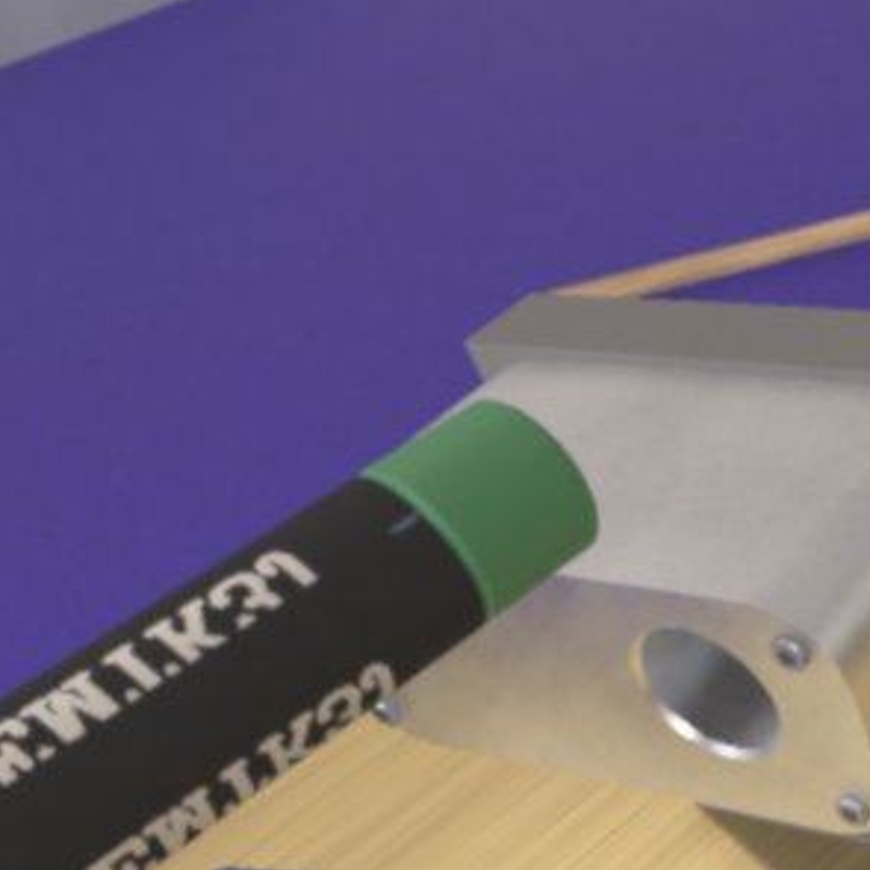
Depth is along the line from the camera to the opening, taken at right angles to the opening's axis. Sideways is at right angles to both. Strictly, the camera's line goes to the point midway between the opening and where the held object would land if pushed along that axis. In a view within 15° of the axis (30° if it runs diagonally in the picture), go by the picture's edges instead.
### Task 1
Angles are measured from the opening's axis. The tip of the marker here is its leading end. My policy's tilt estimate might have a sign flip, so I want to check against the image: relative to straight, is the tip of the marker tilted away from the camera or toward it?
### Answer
The tip is tilted toward the camera.

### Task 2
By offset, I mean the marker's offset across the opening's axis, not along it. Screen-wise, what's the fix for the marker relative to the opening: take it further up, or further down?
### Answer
Take it further down on the screen.

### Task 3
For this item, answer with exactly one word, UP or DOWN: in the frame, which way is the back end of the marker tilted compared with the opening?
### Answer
UP
